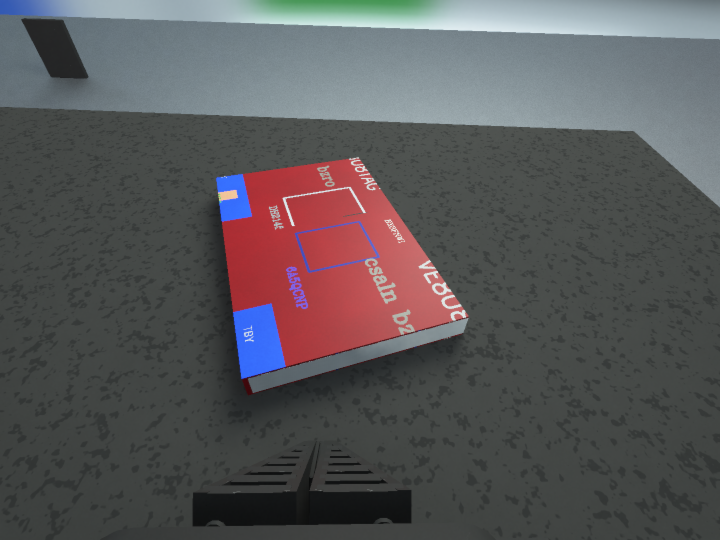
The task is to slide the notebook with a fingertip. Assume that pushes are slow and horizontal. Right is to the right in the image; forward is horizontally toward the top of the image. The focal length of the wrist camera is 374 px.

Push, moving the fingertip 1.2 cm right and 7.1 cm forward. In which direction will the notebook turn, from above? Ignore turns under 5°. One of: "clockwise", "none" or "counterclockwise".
counterclockwise

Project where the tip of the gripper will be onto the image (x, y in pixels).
(355, 300)

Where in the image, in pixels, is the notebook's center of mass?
(318, 242)
